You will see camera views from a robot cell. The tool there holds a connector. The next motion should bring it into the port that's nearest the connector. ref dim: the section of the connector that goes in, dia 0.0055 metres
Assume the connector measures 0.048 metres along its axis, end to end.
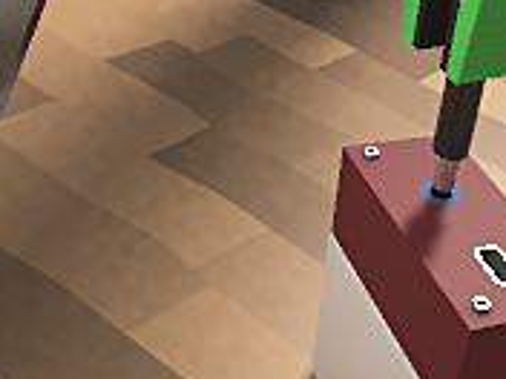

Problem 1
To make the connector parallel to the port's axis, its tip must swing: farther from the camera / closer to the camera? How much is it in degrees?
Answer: 0 degrees

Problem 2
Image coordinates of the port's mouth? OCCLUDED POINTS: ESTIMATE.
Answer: (441, 192)

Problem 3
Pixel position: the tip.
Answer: (442, 187)

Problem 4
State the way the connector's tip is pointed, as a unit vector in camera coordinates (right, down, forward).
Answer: [-0.15, 0.80, 0.59]

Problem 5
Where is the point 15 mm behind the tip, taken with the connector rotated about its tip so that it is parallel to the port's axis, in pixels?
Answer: (453, 136)

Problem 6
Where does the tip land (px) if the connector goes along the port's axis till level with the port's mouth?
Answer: (441, 192)
